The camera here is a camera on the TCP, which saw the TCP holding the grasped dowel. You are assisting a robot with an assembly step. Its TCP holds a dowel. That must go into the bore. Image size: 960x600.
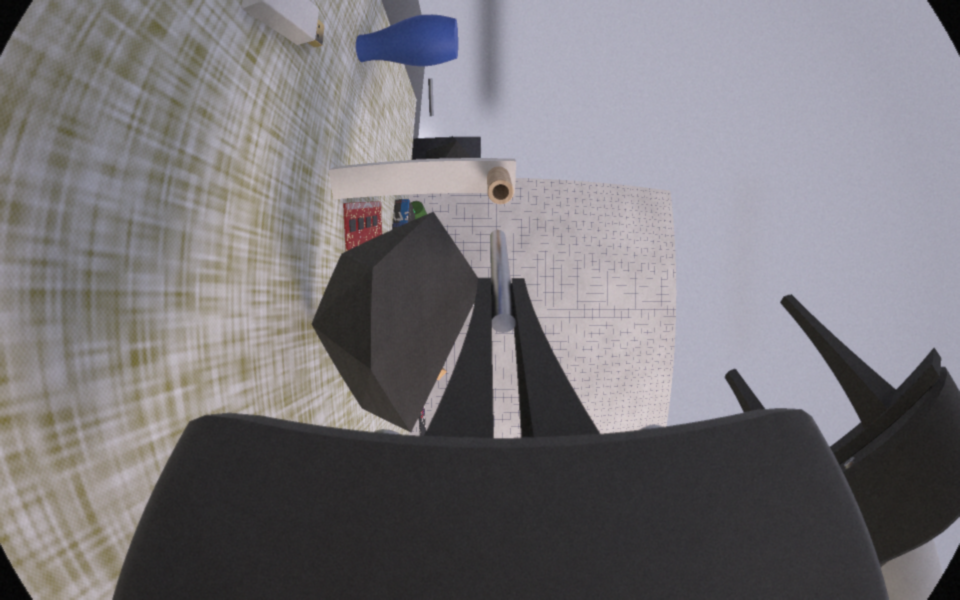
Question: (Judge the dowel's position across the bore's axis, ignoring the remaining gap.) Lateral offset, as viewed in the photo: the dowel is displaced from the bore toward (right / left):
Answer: Left
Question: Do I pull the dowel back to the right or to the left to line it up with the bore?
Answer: right
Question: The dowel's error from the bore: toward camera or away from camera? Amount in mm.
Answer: Away from camera, 16.8 mm.
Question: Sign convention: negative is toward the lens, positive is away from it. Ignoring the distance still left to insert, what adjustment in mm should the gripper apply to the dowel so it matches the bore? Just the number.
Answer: -16.8
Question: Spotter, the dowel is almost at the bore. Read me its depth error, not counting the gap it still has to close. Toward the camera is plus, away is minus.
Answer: -16.8 mm
